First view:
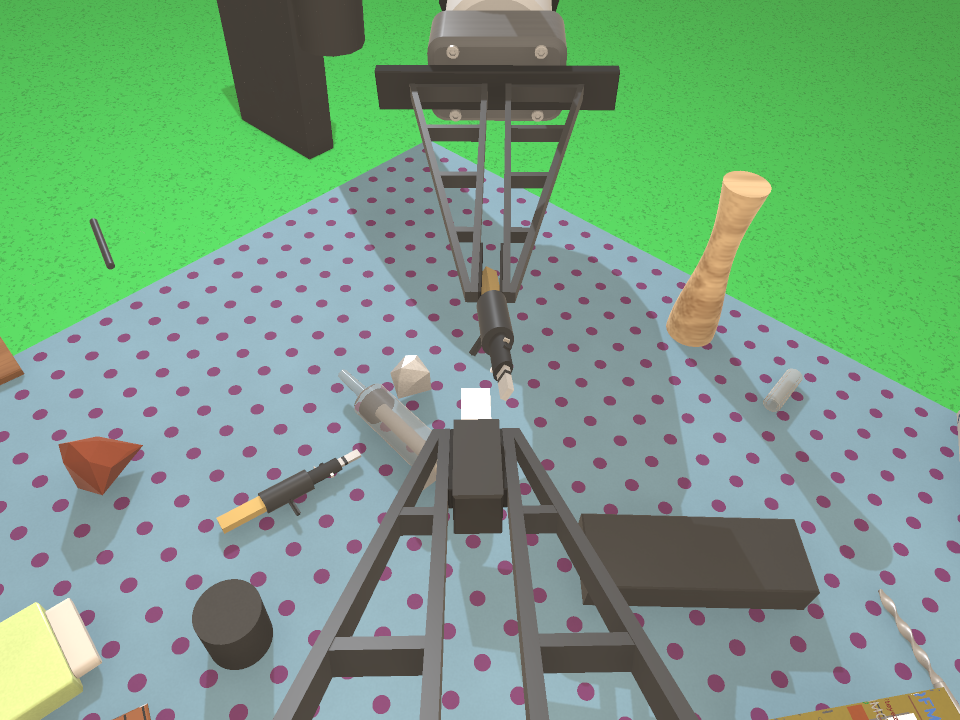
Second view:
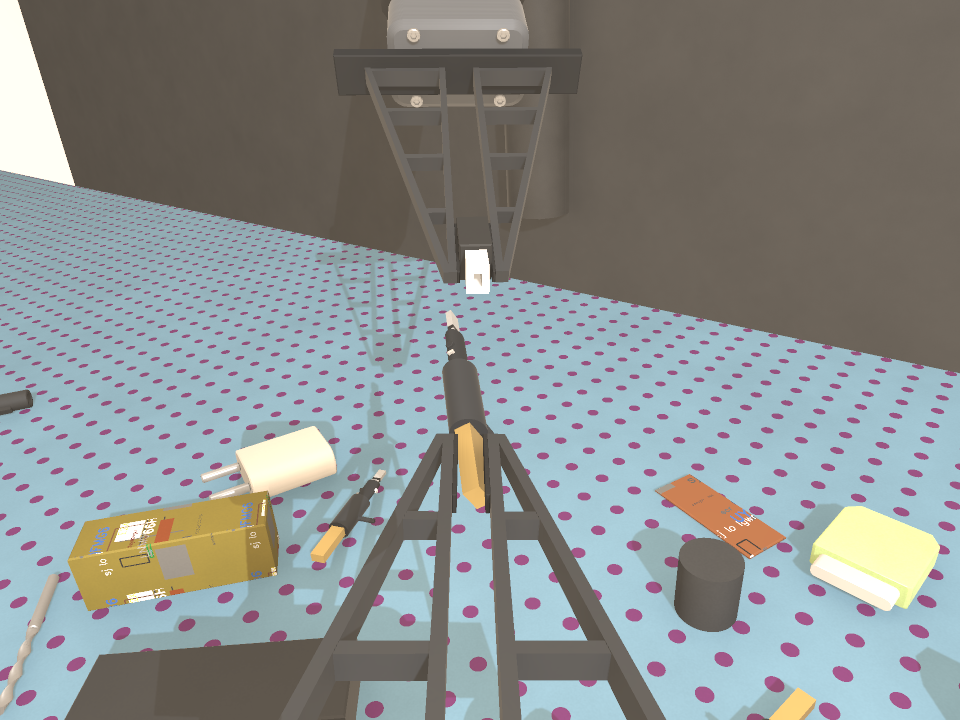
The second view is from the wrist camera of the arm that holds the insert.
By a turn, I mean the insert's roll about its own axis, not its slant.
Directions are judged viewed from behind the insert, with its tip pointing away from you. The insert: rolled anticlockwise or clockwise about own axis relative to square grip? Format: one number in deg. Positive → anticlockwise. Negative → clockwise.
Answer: 30
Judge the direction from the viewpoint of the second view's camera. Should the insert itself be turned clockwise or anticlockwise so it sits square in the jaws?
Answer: Clockwise
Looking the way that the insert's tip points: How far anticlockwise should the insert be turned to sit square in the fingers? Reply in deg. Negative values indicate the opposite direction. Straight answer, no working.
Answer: -30
